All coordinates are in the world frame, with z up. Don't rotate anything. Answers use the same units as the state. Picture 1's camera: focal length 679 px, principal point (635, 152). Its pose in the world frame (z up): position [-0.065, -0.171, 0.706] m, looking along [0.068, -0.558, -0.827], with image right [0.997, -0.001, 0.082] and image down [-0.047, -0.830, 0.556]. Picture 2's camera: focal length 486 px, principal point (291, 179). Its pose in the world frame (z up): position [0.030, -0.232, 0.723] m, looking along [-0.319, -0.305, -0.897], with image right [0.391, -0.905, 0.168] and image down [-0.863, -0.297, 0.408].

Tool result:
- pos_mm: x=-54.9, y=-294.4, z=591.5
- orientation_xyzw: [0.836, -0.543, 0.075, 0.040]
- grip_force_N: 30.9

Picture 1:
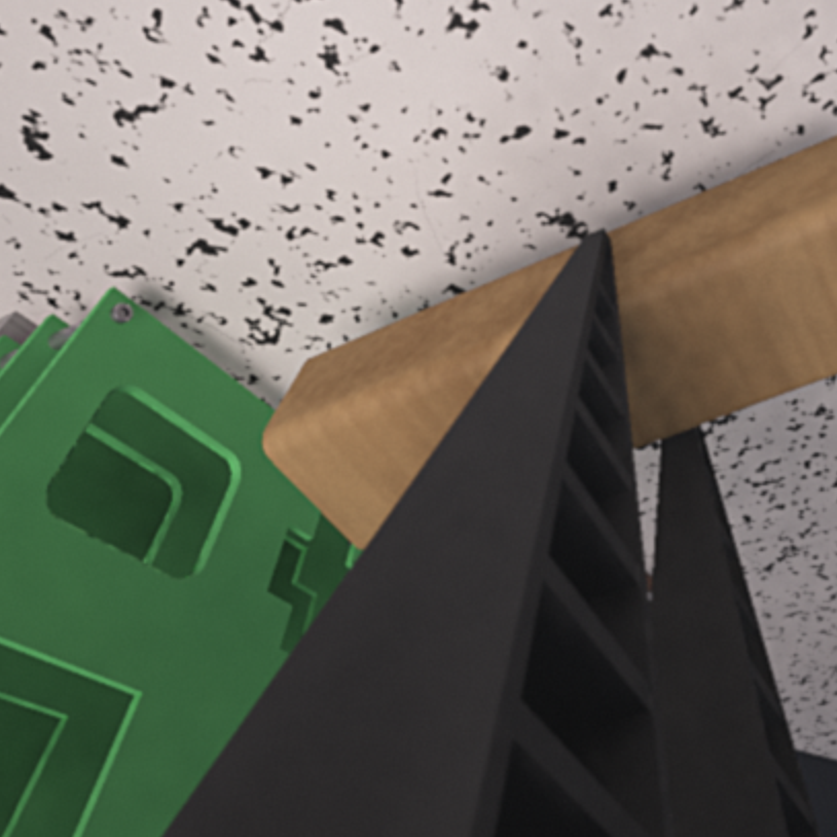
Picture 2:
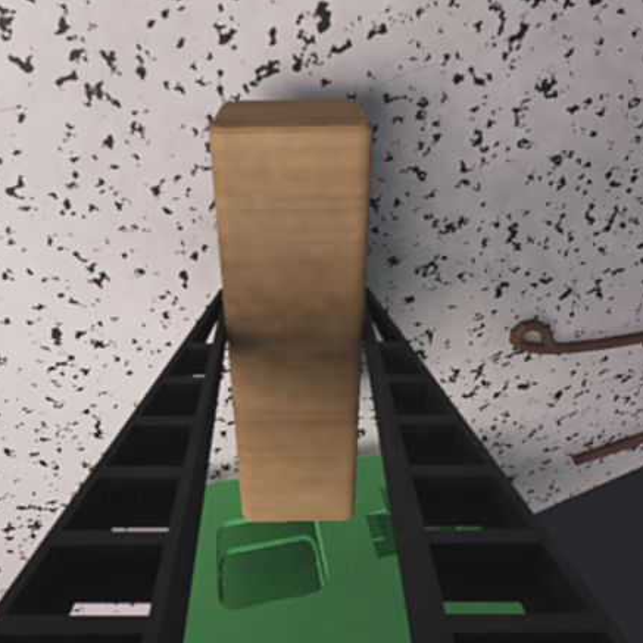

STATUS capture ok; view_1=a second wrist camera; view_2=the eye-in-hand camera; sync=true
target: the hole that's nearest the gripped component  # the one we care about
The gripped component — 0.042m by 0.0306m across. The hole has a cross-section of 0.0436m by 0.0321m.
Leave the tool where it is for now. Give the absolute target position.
x=-54.9, y=-294.4, z=591.5

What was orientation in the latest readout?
[0.836, -0.543, 0.075, 0.040]

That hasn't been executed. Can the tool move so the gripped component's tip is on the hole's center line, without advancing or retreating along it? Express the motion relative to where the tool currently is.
x=-5.0, y=11.1, z=0.0
